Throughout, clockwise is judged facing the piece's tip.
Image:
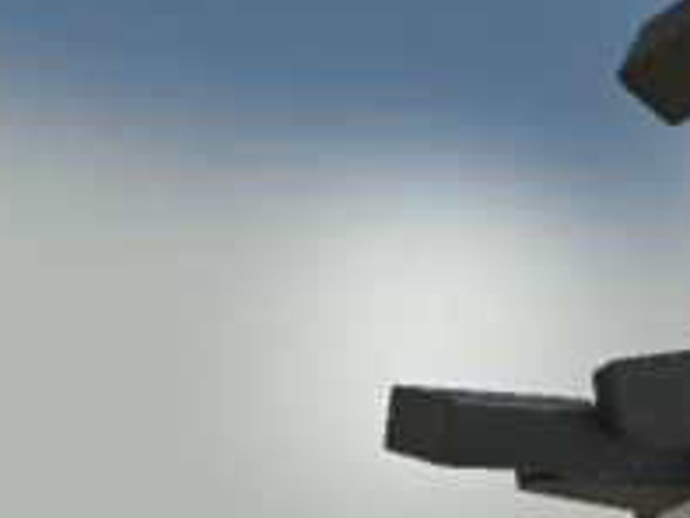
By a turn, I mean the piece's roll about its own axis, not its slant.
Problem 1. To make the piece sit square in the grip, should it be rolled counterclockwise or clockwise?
counterclockwise
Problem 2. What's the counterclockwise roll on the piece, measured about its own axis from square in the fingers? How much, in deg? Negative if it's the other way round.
-26.8
